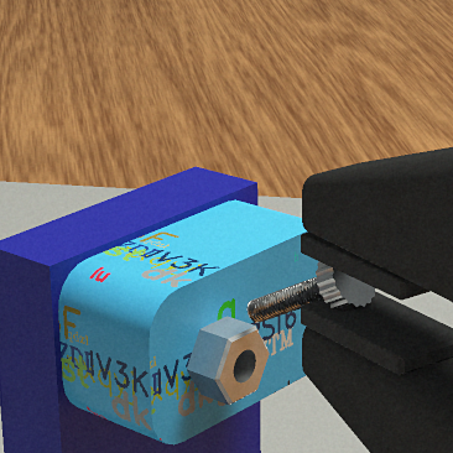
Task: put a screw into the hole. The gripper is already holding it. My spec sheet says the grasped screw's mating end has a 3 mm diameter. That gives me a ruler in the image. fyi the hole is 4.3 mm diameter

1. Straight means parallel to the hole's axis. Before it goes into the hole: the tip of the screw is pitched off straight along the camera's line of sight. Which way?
Away from the lens
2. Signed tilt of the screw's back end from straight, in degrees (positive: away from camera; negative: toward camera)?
-16°
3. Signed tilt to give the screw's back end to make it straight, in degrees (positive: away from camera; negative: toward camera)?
+16°
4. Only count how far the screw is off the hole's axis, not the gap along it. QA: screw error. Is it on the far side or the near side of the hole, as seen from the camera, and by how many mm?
Near side, 3 mm
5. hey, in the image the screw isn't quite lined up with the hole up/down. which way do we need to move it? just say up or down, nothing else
down
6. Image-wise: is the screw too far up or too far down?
Too far up
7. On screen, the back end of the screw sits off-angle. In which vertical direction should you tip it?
Down
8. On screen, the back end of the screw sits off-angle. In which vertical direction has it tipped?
Up
